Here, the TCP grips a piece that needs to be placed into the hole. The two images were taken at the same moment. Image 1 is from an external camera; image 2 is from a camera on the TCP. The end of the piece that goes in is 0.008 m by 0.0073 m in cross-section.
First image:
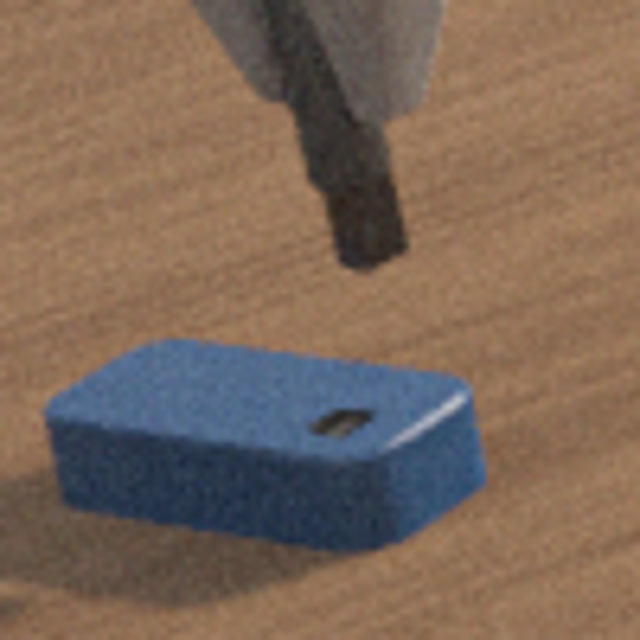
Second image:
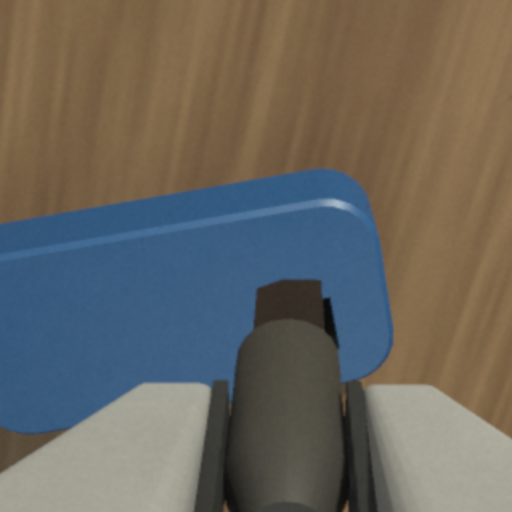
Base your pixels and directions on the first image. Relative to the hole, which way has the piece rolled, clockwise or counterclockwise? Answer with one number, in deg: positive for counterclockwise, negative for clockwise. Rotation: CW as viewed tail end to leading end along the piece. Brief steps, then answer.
Across its leading end, its midline runs from (348, 270) to (393, 247)
Matched to the hole, that would run from (352, 271) to (388, 247)
So it's rolled about 11° clockwise
Answer: -11

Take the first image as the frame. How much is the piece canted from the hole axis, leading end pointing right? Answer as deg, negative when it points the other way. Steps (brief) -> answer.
Leading end at (370, 259)
30 mm back along its center line: (322, 50)
If it were straight, that would be at (329, 48)
The difference has a component of 6.9 px left
At about 7.63 px/mm, that's 6.9 / 7.63 = 0.9 mm
Its tail end leans asin(0.9 / 30) = 2° that way, so its leading end points right
Answer: 2

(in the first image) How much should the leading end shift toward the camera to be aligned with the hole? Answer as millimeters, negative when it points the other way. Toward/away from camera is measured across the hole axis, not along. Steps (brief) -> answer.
The first image: leading end at (370, 259), hole at (340, 422)
The second image: leading end at (288, 309), hole at (308, 327)
Let g be the gap along the axis, d the offset away from the first image's camera, and s the offset to the right in the first image
s ≈ 8.2 mm
In the first image it looks 20.6 mm out along the axis: 0.93 g + 0.38 d = 20.6
In the second image it looks -2.1 mm across the axis (right is positive): -0.77 d + 0.64 s = -2.1
Solving: g = 18.3 mm, d = 9.5 mm
Answer: 9.5

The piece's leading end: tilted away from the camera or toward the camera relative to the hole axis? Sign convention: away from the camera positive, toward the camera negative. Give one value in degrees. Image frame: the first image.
1
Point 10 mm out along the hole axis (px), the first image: (326, 354)
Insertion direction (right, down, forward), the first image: [0.17, 0.91, 0.38]
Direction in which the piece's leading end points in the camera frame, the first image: [0.20, 0.90, 0.39]
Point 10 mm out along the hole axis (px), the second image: (309, 364)
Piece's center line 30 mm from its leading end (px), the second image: (286, 479)
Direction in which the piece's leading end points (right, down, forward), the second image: [-0.03, -0.44, 0.90]
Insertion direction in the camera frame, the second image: [-0.04, -0.41, 0.91]
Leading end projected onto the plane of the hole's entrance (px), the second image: (288, 247)
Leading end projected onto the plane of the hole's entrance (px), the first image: (395, 384)

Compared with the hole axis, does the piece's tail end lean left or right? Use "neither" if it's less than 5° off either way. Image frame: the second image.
neither

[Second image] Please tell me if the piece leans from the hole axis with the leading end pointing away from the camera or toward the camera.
Toward

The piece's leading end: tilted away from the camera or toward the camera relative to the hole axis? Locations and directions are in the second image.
Toward
